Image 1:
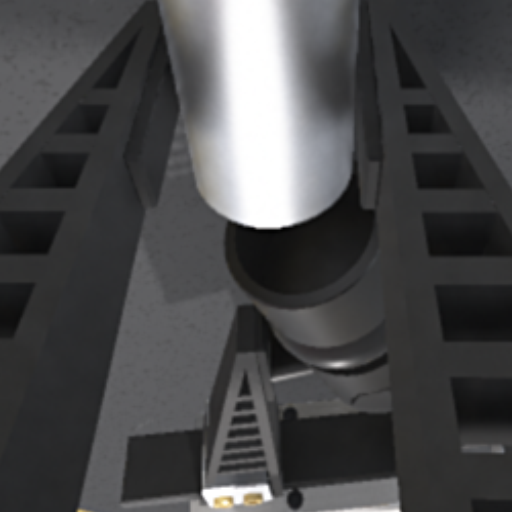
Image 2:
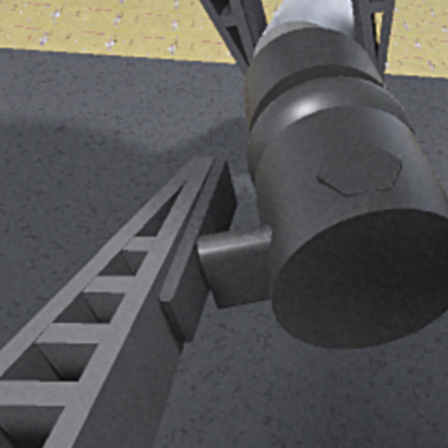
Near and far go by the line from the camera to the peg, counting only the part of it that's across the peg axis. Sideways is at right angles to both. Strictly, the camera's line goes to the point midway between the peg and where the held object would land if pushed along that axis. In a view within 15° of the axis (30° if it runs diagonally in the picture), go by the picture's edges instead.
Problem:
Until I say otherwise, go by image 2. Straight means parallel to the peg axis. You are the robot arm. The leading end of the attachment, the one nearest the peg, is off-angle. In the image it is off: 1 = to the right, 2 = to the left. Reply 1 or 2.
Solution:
2
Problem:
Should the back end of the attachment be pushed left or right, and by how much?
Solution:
Left, 18°
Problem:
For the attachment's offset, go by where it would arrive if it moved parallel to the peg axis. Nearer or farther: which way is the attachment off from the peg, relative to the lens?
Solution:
Nearer
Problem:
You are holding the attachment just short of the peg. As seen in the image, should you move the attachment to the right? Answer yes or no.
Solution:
No
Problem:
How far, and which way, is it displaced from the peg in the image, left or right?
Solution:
3 mm right
